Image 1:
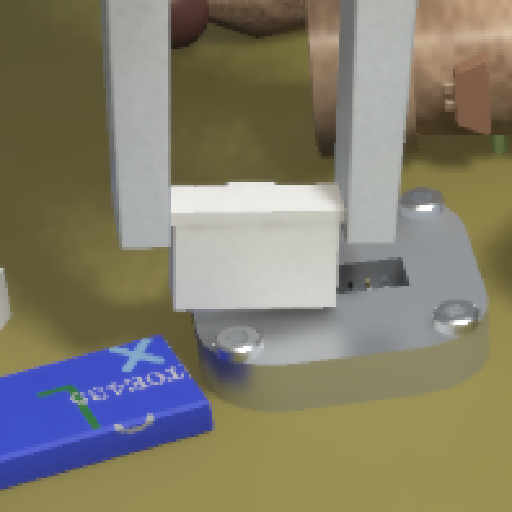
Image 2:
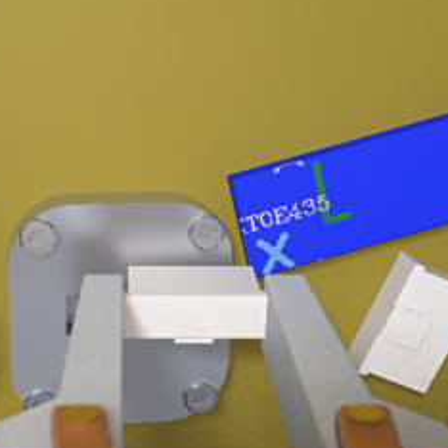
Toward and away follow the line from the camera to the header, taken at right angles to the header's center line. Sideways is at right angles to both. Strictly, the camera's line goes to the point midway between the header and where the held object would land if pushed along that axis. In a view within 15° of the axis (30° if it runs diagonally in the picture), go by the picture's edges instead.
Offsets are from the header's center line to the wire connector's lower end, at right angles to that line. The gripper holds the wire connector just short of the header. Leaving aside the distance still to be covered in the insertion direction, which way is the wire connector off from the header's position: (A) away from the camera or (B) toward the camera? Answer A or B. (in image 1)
B
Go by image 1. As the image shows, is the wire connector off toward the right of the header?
No
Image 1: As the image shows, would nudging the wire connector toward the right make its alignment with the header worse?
No
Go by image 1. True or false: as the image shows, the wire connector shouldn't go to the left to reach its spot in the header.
True
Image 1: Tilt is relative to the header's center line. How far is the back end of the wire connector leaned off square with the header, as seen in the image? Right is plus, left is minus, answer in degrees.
7°
